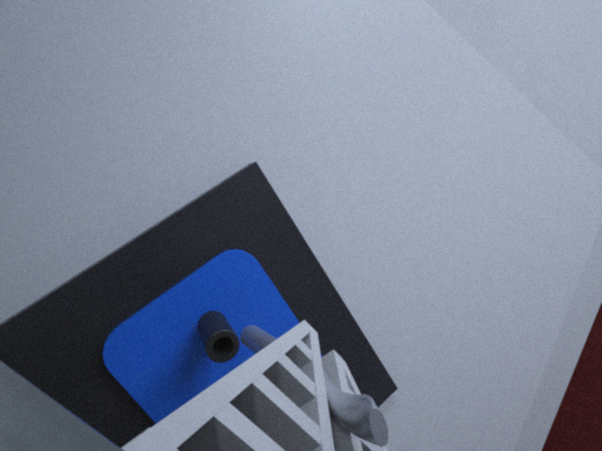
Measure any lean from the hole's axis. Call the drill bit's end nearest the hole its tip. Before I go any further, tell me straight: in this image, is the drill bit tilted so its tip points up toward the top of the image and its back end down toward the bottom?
No
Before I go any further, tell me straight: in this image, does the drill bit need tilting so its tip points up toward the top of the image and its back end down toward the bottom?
Yes
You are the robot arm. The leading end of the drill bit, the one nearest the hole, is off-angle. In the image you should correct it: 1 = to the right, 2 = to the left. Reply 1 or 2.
1
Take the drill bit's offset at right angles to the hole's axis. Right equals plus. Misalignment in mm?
6 mm
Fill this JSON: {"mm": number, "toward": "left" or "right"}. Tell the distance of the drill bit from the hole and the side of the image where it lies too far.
{"mm": 6, "toward": "right"}
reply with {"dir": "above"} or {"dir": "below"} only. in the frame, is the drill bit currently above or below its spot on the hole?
{"dir": "above"}
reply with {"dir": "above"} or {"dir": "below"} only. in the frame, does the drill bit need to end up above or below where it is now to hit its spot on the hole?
{"dir": "below"}
